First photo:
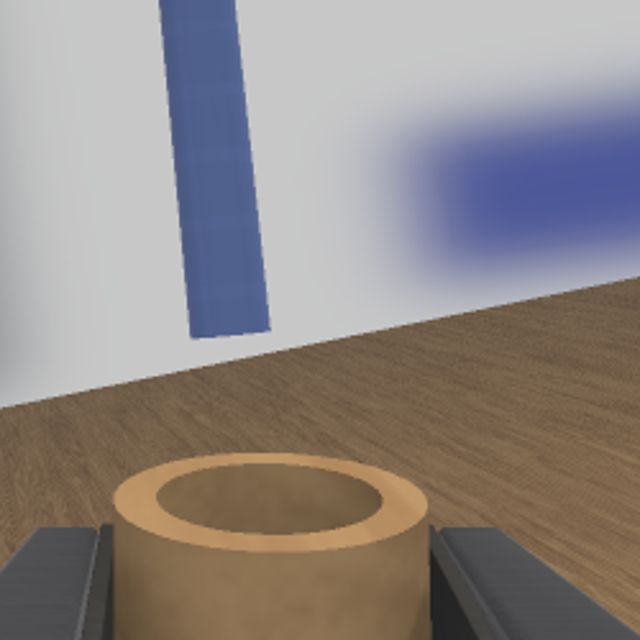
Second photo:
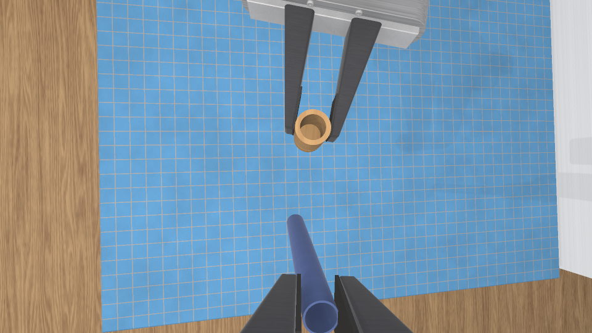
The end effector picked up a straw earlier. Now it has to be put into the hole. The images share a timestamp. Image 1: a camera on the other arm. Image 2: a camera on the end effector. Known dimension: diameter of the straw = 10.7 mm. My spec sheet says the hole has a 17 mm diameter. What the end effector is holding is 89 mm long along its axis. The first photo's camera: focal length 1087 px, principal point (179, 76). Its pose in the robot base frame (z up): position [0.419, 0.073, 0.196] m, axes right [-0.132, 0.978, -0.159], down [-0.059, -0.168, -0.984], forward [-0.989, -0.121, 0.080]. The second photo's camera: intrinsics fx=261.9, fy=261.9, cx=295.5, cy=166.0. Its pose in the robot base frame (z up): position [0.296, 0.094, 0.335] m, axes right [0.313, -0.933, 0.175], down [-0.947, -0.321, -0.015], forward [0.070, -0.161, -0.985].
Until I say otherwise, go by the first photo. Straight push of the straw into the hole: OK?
No. Tilt the straw's tail end 5 deg to the right and 8 deg nearer to the camera, pivoting on its tip. Shift the straw 3.5 mm to the right and 61.7 mm nearer to the camera. Then push it straight in.

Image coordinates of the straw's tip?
(230, 334)

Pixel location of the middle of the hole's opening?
(268, 495)

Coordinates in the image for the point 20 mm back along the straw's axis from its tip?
(215, 184)

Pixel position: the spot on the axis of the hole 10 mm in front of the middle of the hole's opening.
(266, 360)

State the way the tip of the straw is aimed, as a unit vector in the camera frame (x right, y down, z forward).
[0.09, 0.97, -0.21]

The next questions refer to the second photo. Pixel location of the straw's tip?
(295, 222)

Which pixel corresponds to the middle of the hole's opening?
(313, 127)

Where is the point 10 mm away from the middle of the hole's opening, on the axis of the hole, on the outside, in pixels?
(314, 123)

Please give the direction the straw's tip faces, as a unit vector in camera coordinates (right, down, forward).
[-0.09, -0.10, 0.99]

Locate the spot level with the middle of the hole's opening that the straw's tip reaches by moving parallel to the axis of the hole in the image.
(295, 222)

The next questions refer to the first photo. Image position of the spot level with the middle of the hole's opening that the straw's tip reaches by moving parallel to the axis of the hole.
(230, 348)
